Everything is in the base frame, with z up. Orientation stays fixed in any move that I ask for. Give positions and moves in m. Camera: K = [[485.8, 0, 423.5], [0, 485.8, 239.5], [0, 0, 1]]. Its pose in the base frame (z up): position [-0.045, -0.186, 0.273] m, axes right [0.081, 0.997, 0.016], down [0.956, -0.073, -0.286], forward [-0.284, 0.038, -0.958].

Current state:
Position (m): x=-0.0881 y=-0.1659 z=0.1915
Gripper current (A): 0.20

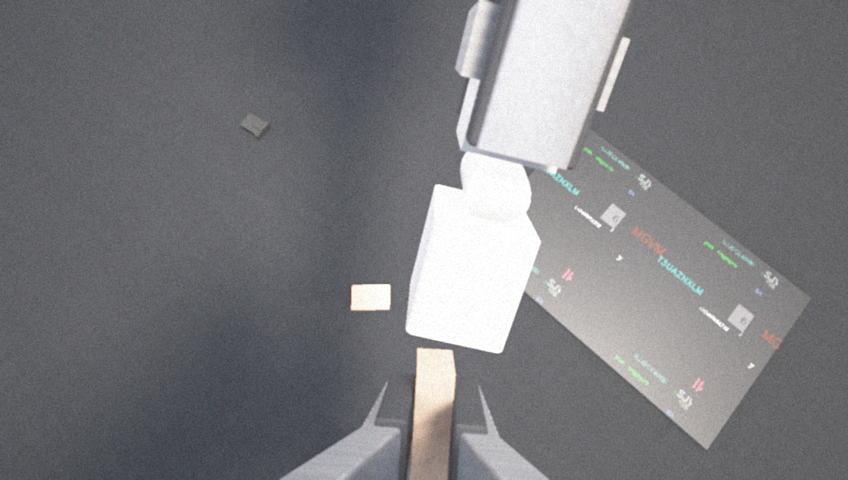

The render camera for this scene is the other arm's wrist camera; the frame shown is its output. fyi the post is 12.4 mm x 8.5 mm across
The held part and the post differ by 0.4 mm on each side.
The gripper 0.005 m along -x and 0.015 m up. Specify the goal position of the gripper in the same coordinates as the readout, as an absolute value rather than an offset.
x=-0.0931 y=-0.1659 z=0.2065
